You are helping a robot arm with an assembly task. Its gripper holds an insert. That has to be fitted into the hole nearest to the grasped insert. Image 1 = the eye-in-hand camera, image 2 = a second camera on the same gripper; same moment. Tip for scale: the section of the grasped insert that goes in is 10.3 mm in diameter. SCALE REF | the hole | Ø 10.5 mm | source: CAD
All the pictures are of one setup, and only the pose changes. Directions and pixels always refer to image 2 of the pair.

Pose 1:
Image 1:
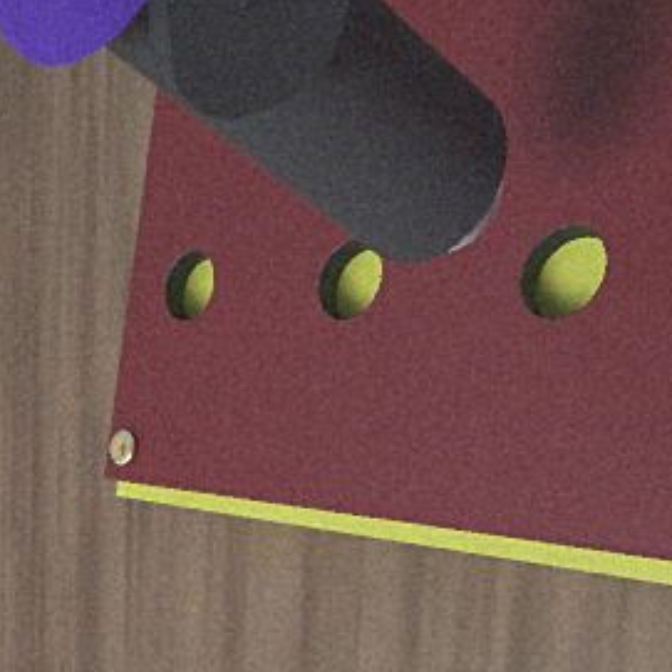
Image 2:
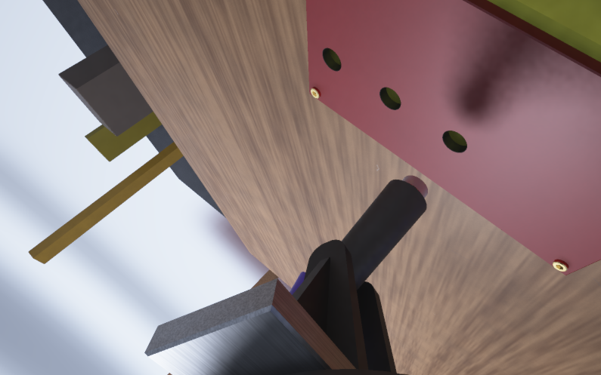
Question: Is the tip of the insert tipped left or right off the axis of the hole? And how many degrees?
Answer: Left, 1°
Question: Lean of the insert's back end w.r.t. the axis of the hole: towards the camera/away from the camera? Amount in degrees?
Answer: Towards, 3°
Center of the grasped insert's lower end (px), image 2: (416, 185)
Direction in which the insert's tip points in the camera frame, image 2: [0.62, -0.67, 0.41]

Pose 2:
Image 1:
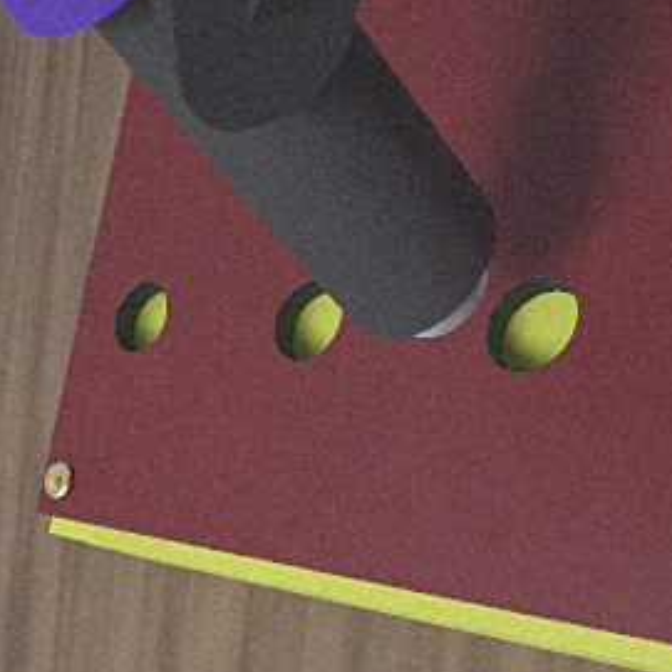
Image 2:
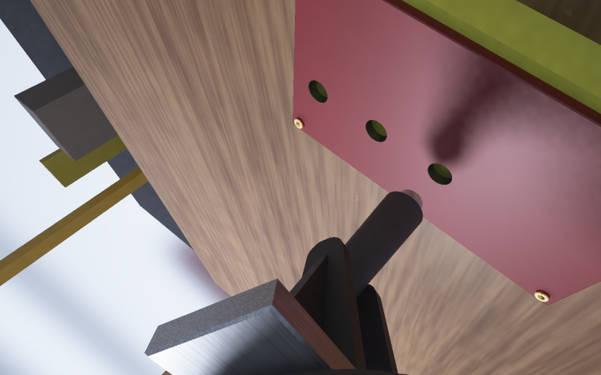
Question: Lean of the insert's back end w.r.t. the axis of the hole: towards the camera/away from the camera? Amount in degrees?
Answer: Towards, 7°
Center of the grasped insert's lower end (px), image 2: (411, 200)
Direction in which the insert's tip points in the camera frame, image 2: [0.58, -0.57, 0.57]

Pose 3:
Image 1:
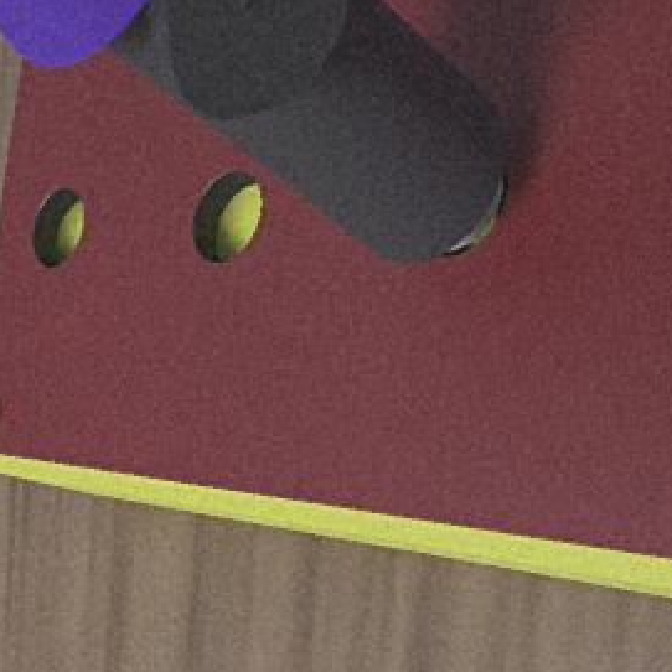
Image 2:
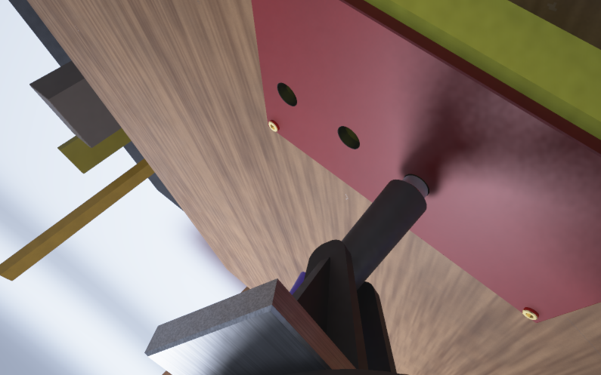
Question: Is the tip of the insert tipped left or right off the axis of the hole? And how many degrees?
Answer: 0°
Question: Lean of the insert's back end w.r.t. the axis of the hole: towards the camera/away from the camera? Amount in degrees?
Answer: 0°
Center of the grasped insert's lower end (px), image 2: (416, 185)
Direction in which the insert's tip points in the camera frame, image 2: [0.62, -0.67, 0.41]
